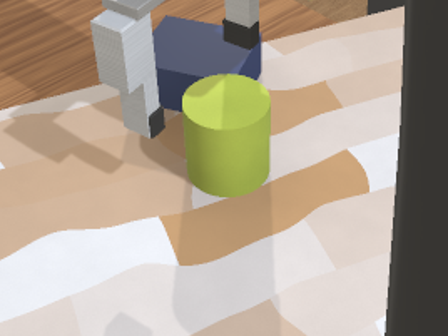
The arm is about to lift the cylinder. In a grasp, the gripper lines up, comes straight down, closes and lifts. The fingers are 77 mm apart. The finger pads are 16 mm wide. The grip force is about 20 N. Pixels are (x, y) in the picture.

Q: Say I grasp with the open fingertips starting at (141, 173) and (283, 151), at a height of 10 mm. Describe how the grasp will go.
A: It's held firmly, and lifts cleanly.
